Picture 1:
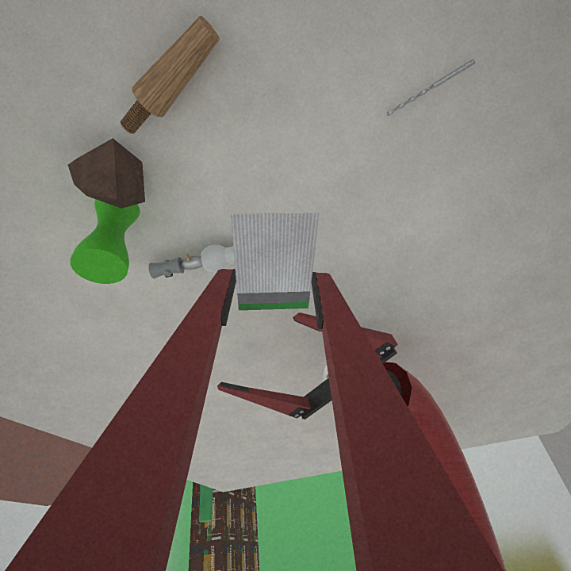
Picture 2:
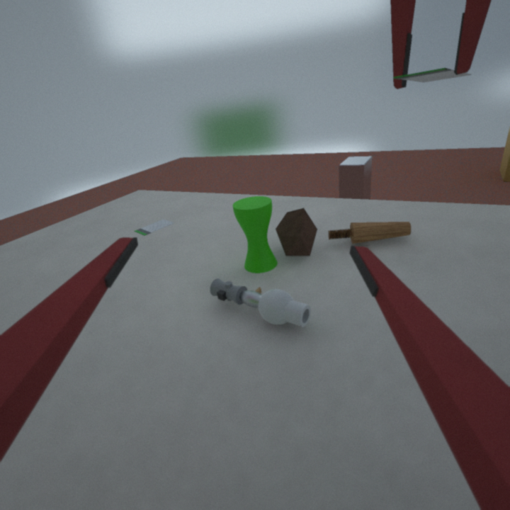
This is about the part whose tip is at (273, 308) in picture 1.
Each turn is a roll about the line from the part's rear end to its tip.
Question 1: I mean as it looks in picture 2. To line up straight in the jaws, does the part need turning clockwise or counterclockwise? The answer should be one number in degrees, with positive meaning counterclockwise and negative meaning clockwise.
+5
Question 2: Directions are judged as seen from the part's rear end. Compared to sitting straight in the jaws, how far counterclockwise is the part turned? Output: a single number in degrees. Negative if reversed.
+5
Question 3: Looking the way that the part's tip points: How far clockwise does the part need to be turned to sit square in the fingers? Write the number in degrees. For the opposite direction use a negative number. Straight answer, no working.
+5
